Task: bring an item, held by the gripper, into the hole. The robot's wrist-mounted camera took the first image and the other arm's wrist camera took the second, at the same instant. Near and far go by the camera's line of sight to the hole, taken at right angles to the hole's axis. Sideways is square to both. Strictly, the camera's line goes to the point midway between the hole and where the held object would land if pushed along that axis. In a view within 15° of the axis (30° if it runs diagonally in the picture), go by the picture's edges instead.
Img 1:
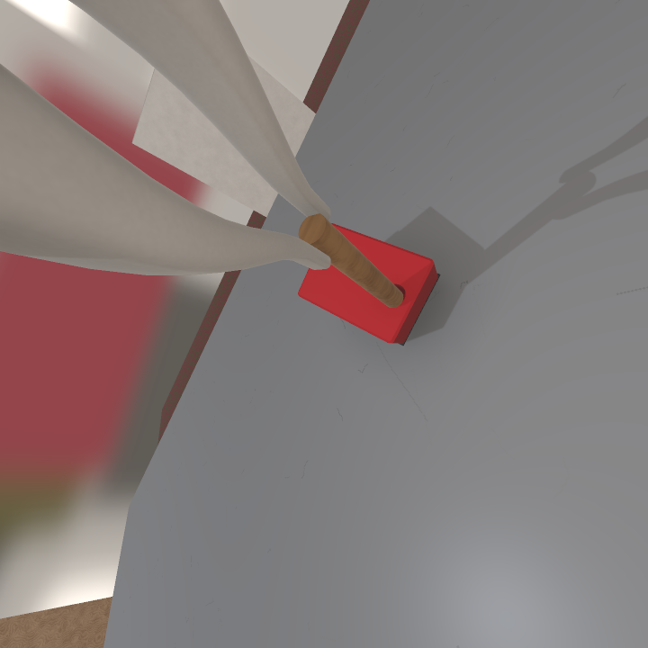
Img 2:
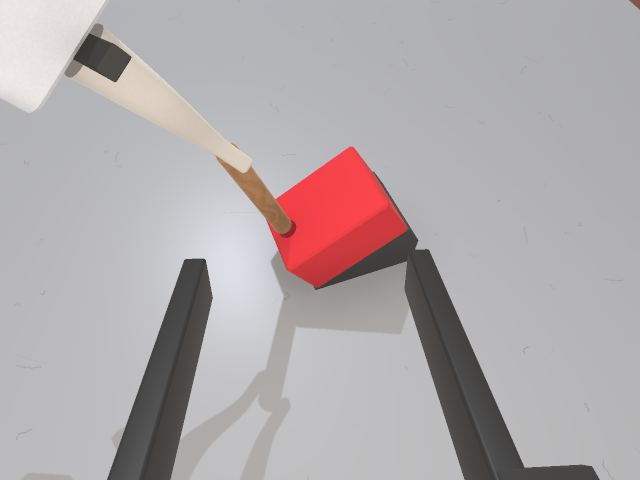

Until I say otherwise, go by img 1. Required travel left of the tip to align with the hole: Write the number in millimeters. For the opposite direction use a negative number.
-0.2

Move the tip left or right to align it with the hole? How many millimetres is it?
Right, 0.2 mm

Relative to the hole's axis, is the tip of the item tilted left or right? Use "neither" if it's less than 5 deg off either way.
Right

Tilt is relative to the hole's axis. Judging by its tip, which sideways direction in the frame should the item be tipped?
Left

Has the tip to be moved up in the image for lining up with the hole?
Yes

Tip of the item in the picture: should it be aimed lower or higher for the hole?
higher
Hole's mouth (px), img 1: (394, 294)
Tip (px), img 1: (393, 298)
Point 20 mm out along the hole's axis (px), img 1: (386, 288)
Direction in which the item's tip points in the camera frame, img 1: [0.54, 0.22, 0.81]
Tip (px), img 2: (283, 225)
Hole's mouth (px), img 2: (287, 228)
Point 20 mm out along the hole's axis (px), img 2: (270, 216)
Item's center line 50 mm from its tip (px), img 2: (251, 184)
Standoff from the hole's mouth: 2.5 mm
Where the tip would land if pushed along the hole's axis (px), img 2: (285, 227)
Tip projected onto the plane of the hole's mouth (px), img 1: (394, 299)
